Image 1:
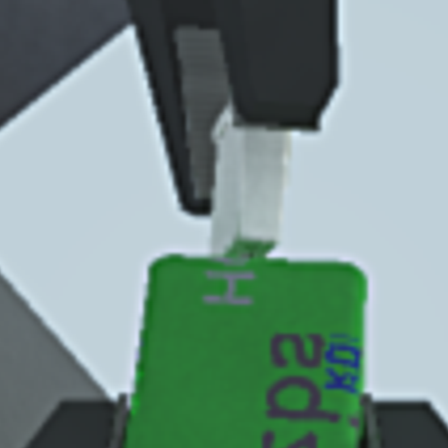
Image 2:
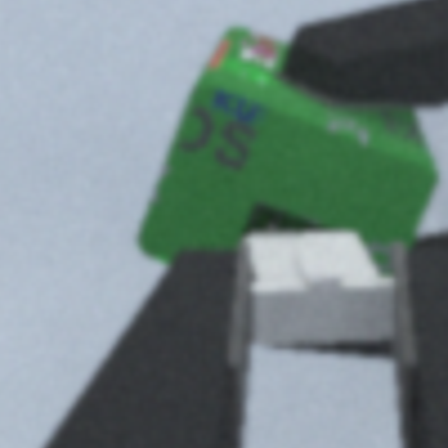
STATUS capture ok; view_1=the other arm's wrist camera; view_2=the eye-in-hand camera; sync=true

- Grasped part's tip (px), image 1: x=242, y=258
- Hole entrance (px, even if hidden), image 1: x=236, y=308
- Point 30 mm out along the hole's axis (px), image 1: x=261, y=58
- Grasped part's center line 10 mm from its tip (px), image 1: x=250, y=165
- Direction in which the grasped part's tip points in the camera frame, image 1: [-0.07, 0.96, -0.27]
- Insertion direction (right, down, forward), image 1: [-0.09, 0.91, -0.41]
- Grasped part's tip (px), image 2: x=299, y=255
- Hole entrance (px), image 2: x=299, y=242
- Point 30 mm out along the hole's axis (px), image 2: x=293, y=333
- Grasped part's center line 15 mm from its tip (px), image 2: x=322, y=308
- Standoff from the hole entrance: 6 mm
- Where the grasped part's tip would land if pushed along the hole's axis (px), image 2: x=300, y=241
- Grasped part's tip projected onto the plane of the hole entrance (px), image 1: x=237, y=308
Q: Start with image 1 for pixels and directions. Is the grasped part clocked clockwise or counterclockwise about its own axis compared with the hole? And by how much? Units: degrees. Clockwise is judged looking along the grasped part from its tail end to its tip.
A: Counterclockwise, 21°
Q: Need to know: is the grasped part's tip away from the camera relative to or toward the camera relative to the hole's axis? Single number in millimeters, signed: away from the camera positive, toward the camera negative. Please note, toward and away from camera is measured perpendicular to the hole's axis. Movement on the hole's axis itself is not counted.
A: 0
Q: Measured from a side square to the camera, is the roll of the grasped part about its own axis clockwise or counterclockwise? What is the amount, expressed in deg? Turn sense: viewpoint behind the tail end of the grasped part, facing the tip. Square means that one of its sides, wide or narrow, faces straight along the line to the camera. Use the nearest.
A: Counterclockwise, 15°
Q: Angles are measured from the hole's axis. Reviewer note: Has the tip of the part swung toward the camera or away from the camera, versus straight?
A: The tip has swung 9° away from the camera.
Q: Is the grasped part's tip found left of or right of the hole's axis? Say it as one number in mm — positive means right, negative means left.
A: 0
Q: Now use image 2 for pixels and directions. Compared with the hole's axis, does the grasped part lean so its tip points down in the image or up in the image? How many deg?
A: Up, 3°
